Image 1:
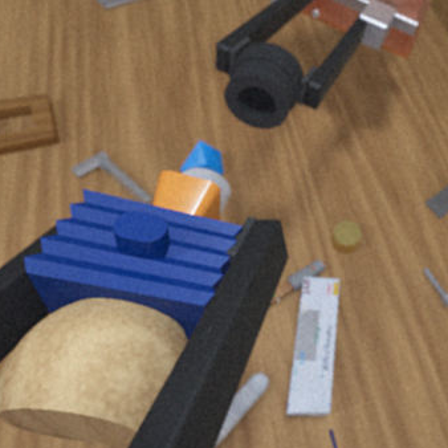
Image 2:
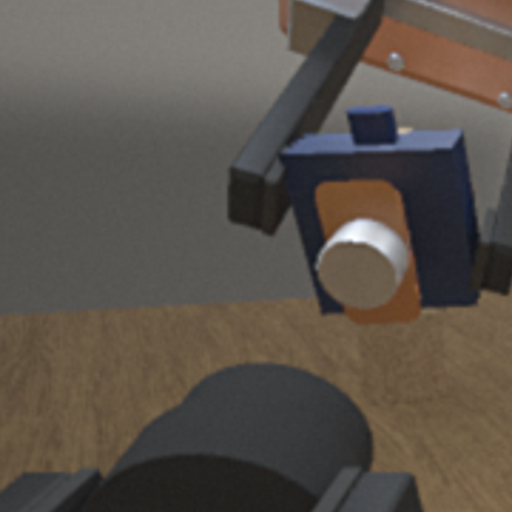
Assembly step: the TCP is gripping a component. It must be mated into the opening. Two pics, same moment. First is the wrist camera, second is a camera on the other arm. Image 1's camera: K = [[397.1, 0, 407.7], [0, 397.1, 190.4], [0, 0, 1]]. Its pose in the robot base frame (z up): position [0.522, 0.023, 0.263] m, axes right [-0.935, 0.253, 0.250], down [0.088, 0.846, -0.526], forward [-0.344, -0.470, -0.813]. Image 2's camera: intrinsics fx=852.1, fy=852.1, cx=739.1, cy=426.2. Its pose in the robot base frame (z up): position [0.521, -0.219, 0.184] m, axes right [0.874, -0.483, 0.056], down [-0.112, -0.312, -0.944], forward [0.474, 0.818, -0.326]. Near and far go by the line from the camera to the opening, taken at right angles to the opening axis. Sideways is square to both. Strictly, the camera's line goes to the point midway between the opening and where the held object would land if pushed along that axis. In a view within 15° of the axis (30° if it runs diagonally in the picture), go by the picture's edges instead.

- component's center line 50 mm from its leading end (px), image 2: (407, 199)
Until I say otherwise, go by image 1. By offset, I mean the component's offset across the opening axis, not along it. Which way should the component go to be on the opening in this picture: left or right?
right
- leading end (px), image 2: (357, 274)
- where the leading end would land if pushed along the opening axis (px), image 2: (281, 414)
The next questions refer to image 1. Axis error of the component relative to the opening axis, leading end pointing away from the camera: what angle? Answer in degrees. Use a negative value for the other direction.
-1
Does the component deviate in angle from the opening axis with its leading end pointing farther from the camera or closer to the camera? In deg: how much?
closer, 1°
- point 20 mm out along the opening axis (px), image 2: (313, 374)
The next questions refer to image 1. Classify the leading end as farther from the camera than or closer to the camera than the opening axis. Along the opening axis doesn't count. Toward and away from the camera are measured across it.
closer
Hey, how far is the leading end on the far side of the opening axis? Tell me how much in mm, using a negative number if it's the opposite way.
-4
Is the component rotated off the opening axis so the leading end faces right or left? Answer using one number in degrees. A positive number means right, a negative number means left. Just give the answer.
1
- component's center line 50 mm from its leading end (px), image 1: (112, 356)
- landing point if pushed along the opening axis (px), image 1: (253, 92)
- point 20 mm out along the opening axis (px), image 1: (242, 134)
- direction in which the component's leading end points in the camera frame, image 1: [0.03, -0.71, 0.70]
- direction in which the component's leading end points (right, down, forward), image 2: [0.15, 0.50, -0.85]
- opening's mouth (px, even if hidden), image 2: (278, 442)
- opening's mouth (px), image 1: (257, 103)
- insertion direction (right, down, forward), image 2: [0.17, 0.52, -0.84]
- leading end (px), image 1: (206, 184)
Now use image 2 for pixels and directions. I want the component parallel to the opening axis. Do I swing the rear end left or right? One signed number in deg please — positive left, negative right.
2
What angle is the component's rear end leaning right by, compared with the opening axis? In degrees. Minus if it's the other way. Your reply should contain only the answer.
2
